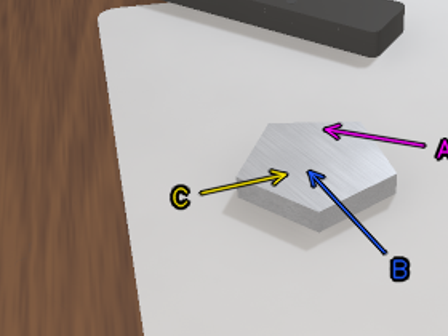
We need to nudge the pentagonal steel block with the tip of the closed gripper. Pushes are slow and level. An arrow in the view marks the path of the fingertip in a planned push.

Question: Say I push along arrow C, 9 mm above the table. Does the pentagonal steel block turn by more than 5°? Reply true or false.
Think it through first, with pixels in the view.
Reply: The push goes from (201, 193) to (285, 174).
In the view, it goes mostly right.
The center of mass is at (316, 169).
The push's line passes through the center of mass.
Pushing right, through the center of mass, slides it with almost no turn.
Answer: false
